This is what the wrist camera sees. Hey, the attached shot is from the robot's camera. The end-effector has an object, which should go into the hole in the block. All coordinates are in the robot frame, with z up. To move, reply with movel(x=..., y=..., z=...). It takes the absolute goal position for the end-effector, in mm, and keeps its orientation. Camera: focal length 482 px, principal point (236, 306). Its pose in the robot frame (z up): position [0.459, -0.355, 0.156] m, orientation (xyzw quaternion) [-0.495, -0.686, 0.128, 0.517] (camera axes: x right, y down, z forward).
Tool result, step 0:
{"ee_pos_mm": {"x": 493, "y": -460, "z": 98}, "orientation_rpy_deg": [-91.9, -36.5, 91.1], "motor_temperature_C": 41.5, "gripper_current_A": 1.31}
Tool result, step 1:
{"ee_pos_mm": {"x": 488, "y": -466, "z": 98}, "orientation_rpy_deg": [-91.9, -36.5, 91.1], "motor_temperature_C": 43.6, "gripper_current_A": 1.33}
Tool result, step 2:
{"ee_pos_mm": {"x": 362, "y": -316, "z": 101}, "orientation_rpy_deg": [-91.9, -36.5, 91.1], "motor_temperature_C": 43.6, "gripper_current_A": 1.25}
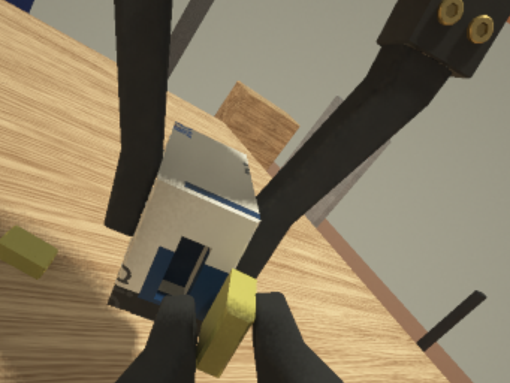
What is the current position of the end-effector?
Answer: {"x": 362, "y": -316, "z": 101}
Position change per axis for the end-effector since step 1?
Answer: {"x": -126, "y": 150, "z": 3}
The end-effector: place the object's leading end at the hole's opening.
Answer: movel(x=360, y=-330, z=100)
